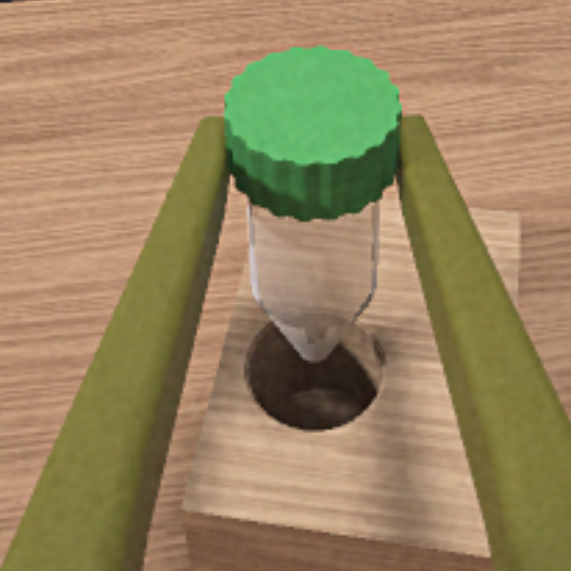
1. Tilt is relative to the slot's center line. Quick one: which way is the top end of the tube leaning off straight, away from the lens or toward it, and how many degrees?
Away from the lens, 2.2°
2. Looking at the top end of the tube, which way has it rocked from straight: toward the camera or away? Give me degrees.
Away from the camera, 2.2°
